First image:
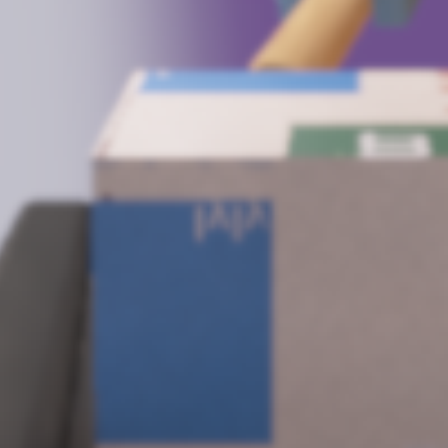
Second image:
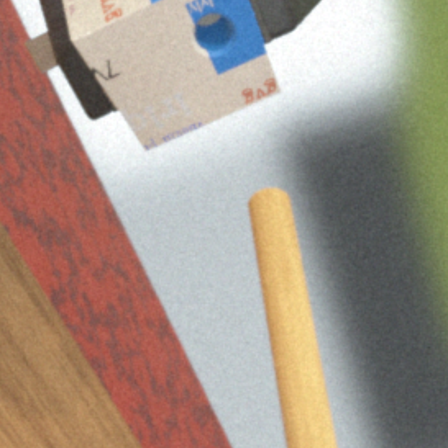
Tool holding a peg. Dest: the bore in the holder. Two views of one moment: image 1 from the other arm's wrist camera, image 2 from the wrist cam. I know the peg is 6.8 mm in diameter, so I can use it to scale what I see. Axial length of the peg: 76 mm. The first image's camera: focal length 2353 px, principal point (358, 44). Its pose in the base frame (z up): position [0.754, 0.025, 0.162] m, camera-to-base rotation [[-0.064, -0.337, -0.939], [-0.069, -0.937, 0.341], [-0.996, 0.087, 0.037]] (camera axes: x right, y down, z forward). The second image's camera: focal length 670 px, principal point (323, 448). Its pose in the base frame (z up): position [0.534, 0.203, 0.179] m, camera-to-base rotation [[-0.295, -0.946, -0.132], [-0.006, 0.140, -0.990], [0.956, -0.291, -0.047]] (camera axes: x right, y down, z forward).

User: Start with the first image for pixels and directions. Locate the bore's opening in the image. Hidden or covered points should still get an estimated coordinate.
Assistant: (253, 208)
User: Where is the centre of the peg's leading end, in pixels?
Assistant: (273, 100)
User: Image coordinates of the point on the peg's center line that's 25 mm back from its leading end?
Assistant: (310, 47)
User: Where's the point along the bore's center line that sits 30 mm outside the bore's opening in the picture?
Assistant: (269, 123)
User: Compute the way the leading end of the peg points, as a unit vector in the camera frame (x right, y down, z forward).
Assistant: [-0.11, 0.19, -0.98]
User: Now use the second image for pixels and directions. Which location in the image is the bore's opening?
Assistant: (214, 35)
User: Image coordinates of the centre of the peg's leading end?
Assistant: (269, 203)
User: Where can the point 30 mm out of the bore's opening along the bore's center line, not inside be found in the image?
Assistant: (252, 154)
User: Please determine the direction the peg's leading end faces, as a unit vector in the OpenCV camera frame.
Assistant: [-0.17, -0.91, 0.38]
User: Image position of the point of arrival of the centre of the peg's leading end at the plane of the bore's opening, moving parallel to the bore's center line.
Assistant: (214, 36)
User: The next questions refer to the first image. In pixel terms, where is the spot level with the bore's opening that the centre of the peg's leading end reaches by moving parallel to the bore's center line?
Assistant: (253, 209)
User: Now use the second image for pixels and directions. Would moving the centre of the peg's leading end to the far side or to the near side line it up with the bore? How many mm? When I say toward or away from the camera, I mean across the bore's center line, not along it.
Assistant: 0 mm
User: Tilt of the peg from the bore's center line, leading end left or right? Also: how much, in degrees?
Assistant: right, 6 degrees
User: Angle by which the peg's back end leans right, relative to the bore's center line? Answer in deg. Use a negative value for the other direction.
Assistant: -6
